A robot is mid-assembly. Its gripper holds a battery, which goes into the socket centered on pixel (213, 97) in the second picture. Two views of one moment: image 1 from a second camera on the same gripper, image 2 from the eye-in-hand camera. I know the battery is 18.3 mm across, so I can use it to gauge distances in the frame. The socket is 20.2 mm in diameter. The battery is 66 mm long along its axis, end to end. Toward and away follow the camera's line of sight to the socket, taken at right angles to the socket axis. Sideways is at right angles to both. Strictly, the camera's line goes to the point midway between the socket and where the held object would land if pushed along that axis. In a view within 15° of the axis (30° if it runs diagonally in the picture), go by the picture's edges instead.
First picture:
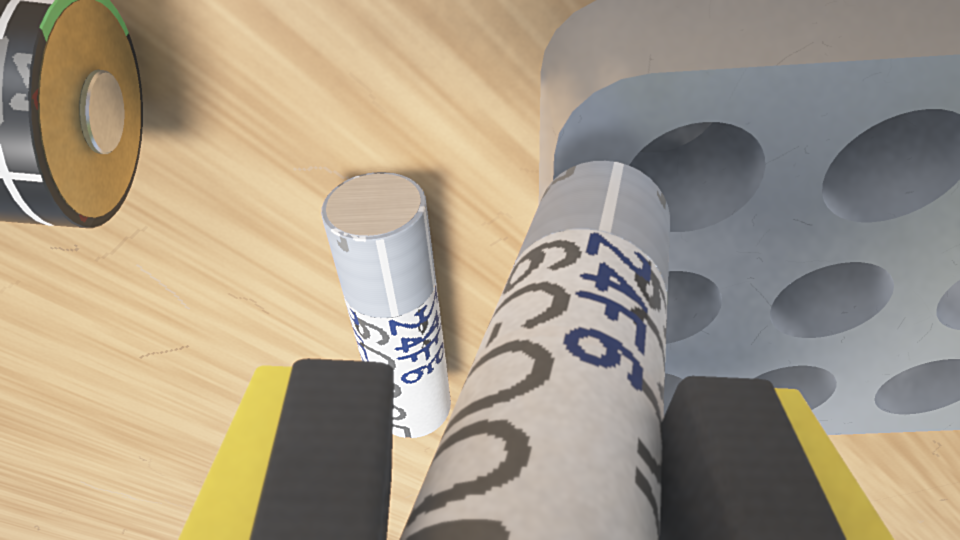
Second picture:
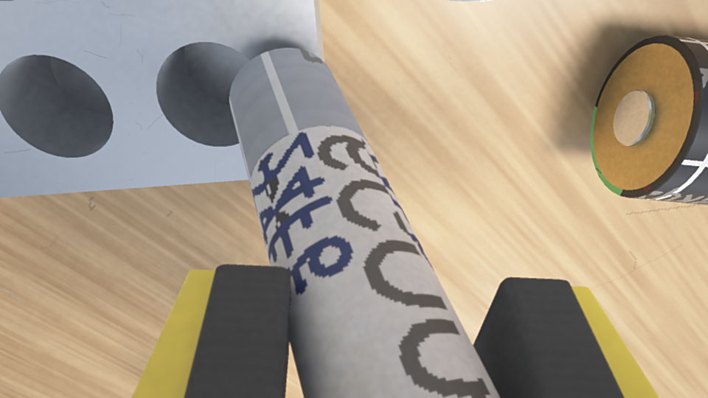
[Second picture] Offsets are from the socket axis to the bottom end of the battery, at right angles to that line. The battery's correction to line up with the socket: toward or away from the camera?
Away
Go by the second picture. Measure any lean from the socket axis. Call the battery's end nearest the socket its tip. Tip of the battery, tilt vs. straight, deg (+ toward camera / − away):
6.4°
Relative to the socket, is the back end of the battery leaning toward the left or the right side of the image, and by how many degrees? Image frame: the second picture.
Toward the right side, 20.5 degrees
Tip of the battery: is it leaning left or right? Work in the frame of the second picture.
Left.
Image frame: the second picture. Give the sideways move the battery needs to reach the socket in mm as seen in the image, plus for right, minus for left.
-11.1 mm
